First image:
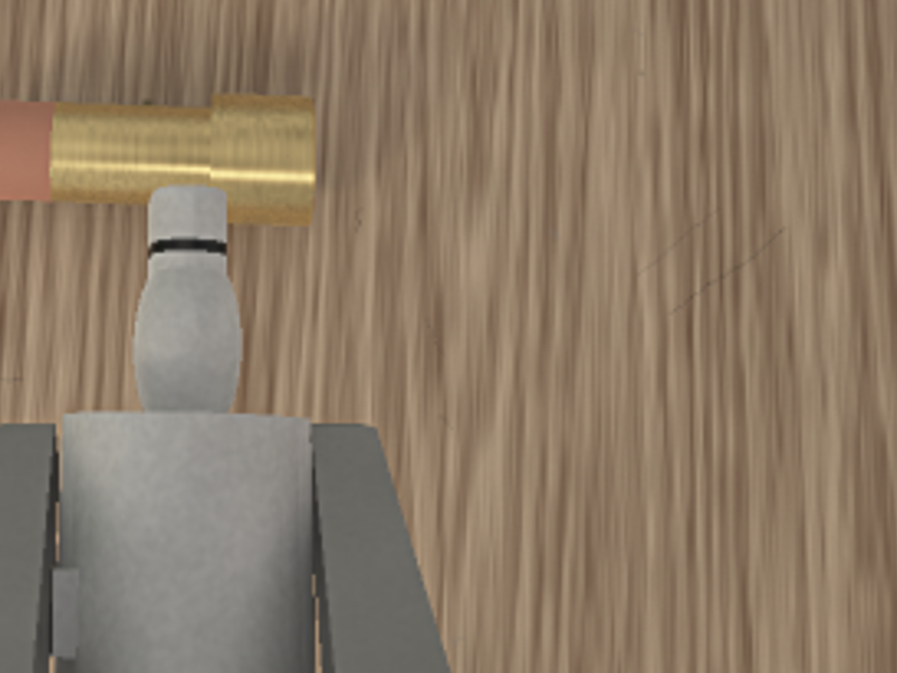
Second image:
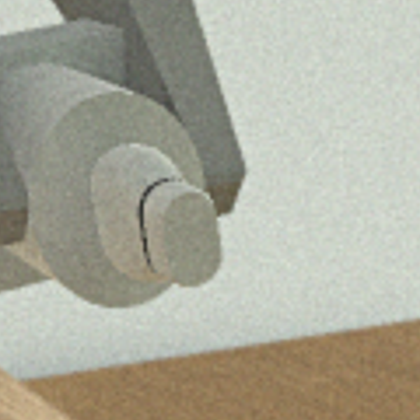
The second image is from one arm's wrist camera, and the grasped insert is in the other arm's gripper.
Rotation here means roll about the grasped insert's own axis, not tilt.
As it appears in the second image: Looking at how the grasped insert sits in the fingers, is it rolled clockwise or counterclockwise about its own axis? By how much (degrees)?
counterclockwise, 7 degrees
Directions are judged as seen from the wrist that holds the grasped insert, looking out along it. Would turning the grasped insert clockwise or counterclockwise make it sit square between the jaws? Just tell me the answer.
counterclockwise
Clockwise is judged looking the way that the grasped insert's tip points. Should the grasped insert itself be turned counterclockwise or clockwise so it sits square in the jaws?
counterclockwise
